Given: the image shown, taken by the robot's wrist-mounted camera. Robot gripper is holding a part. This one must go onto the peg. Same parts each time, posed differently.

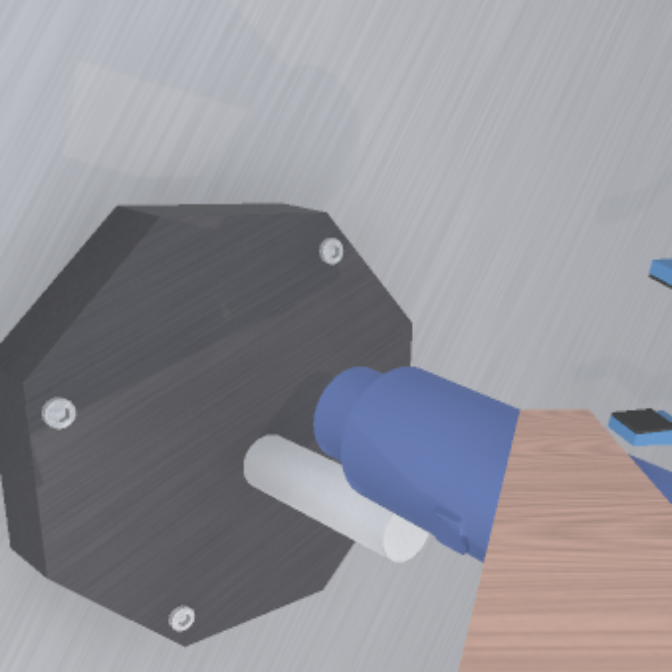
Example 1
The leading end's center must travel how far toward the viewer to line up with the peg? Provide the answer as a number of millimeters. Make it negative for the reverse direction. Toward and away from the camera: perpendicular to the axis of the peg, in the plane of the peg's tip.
-31
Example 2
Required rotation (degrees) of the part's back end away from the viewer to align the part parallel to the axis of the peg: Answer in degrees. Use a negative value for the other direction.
-2
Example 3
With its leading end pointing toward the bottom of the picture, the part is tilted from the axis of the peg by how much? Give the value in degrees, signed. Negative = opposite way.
-3
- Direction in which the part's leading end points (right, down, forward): [-0.75, -0.35, 0.56]
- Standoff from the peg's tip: 1 mm

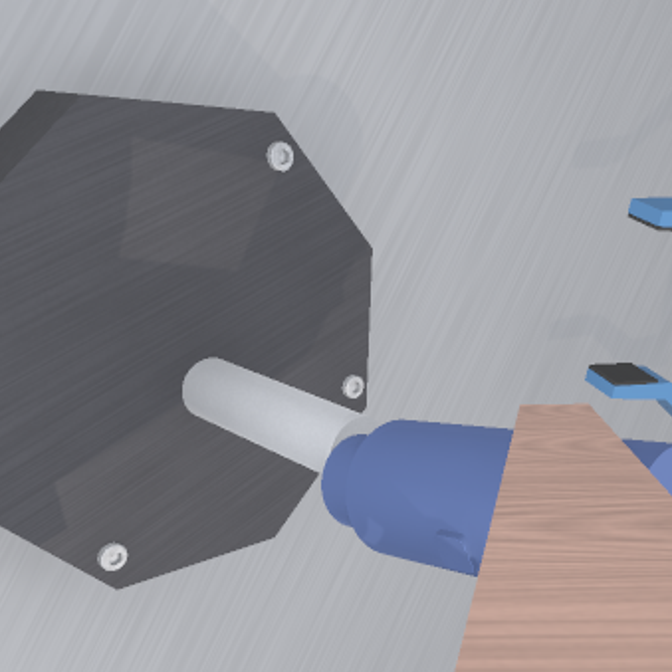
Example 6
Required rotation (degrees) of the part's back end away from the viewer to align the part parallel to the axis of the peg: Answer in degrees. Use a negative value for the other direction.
8
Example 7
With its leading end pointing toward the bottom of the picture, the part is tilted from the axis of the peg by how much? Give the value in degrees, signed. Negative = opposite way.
10
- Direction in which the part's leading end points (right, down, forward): [-0.74, -0.10, 0.66]
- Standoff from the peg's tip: 2 mm

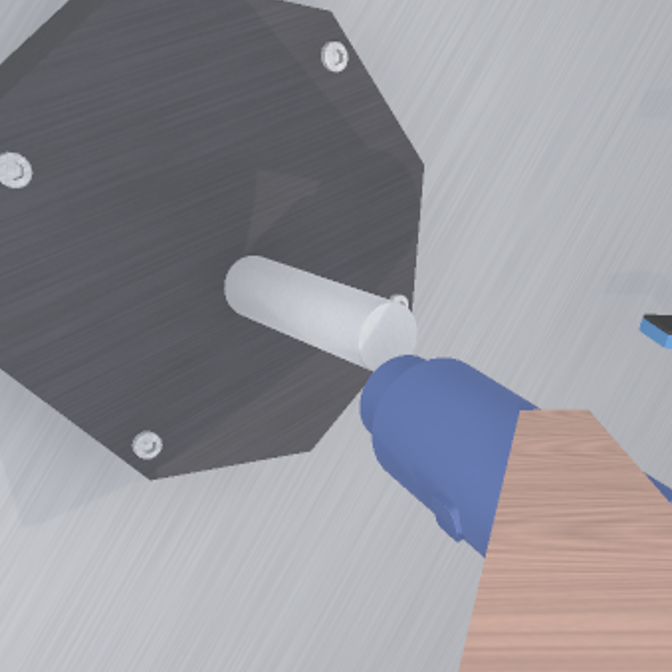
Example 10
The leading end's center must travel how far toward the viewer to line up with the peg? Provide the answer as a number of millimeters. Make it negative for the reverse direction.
6
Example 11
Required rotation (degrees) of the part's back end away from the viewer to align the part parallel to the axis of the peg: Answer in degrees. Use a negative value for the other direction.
7
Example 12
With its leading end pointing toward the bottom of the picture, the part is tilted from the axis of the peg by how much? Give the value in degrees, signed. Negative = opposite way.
-7
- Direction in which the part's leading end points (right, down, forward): [-0.57, -0.42, 0.71]
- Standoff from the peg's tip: 3 mm

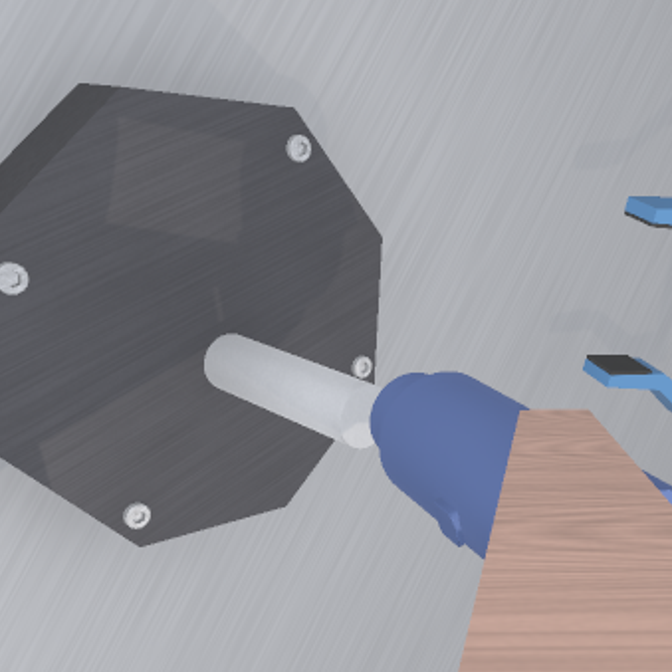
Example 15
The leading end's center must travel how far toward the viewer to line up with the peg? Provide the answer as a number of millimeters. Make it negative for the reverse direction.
-3
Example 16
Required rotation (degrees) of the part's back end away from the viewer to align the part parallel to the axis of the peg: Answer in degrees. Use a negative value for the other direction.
15
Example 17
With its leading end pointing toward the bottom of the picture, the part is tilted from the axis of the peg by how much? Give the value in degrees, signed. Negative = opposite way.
-7
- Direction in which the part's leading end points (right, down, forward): [-0.53, -0.36, 0.77]
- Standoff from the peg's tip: 14 mm
